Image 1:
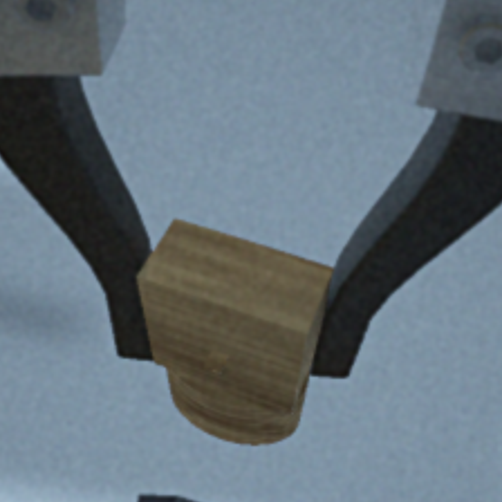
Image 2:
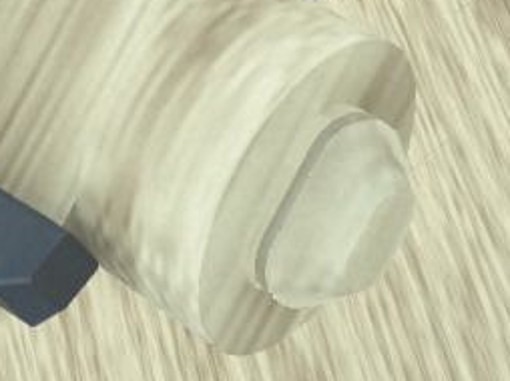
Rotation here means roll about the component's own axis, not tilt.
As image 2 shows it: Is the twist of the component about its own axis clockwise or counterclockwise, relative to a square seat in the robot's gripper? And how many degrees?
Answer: 18° counterclockwise

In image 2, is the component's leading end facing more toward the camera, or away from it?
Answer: toward

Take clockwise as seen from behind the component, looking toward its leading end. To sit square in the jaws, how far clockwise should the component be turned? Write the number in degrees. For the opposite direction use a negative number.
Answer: -18

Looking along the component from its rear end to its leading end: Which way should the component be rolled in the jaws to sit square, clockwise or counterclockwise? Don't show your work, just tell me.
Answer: counterclockwise

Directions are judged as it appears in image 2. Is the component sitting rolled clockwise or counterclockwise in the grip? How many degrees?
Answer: 18° counterclockwise
